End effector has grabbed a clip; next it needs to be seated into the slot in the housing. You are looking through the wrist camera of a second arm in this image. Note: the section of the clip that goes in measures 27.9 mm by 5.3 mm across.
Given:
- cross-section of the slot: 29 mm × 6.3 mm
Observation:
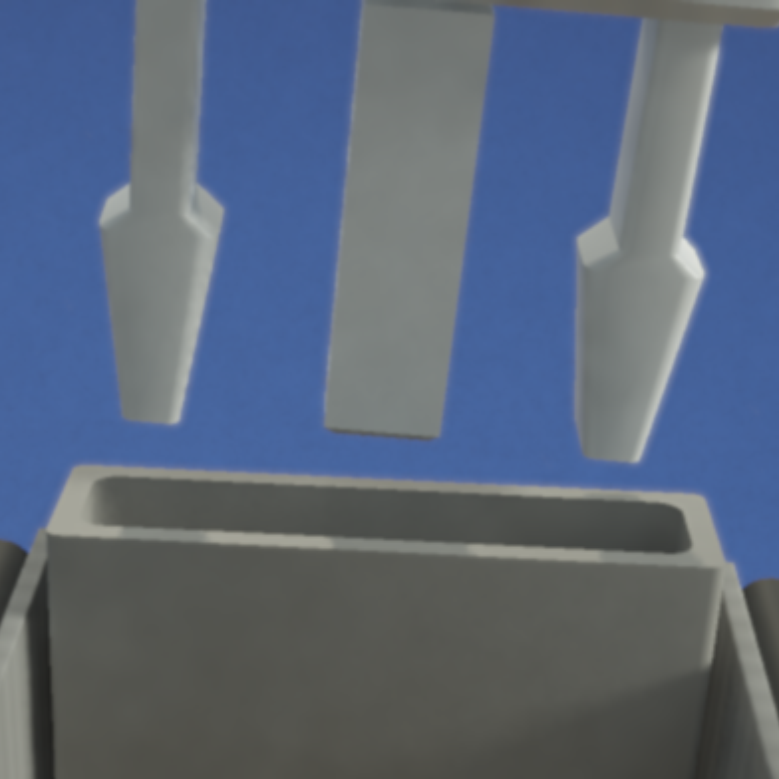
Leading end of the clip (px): [380, 419]
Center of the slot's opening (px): [384, 513]
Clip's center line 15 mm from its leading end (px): [414, 113]
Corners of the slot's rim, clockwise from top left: [95, 474], [680, 502], [696, 555], [75, 524]
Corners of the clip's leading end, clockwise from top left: [131, 376], [628, 417], [641, 463], [120, 420]
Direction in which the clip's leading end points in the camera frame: [-0.07, 0.84, 0.54]
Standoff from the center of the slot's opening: 3 mm
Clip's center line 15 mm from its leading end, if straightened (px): [396, 106]
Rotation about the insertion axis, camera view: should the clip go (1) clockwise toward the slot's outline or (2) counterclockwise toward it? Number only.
1
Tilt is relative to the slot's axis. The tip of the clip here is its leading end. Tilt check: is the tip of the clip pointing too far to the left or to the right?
left
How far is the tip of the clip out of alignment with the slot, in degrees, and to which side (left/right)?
3 degrees, left
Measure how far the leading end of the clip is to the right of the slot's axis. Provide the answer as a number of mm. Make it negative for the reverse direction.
0
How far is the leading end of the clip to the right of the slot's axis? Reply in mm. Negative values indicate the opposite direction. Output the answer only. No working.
0
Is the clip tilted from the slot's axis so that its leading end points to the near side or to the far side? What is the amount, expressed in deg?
Far side, 4 degrees
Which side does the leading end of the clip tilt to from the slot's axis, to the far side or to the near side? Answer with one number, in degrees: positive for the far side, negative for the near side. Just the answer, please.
4
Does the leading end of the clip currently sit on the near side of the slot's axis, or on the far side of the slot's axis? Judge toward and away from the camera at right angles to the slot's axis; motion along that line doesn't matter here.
Far side
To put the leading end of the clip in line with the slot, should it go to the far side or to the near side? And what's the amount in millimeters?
Near side, 4 mm
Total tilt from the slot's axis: 5 degrees
